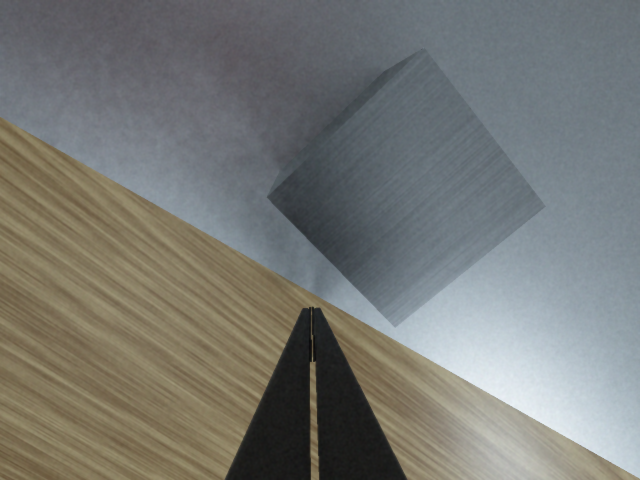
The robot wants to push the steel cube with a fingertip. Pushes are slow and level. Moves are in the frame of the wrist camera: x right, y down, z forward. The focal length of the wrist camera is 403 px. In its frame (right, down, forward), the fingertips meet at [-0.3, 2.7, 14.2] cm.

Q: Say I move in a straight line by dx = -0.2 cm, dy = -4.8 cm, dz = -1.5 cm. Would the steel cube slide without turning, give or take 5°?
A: No
